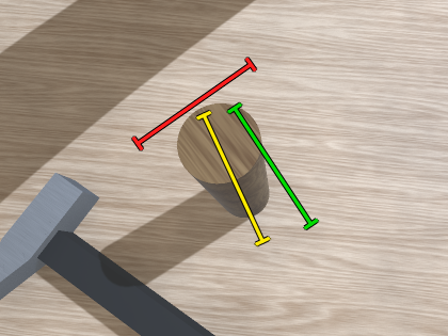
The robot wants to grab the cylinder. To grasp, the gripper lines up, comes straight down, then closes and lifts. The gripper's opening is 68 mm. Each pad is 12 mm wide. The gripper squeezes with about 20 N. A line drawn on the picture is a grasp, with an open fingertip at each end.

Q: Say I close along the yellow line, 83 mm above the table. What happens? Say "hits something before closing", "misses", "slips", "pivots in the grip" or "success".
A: success
